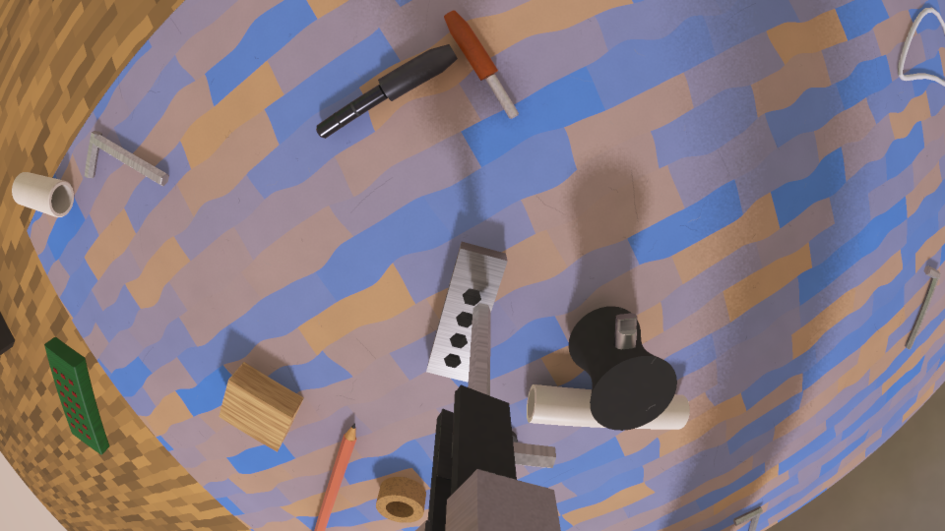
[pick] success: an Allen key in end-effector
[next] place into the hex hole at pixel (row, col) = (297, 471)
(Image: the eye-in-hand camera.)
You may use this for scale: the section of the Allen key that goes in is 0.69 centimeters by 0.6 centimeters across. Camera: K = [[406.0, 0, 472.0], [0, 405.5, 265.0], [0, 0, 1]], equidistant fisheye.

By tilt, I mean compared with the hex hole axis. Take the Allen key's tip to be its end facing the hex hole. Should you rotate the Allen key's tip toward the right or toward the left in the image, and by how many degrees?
Toward the left, 2°

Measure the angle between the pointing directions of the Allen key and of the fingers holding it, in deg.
7

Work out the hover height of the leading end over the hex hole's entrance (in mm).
6.3

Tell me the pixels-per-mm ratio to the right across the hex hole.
2.6

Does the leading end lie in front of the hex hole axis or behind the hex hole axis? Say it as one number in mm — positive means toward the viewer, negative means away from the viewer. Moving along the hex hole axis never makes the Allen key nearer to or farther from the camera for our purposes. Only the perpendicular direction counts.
-2.2

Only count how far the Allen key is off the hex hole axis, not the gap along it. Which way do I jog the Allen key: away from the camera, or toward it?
toward

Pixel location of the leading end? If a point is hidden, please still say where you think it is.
(481, 309)

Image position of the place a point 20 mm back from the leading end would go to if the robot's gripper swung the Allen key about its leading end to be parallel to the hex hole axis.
(482, 335)

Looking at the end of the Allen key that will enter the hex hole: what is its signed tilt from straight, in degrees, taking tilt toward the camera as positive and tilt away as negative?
12°

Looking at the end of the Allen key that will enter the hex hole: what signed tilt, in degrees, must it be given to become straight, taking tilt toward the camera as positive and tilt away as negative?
-12°

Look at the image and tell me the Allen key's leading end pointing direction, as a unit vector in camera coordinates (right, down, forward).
[0.04, -0.52, 0.85]
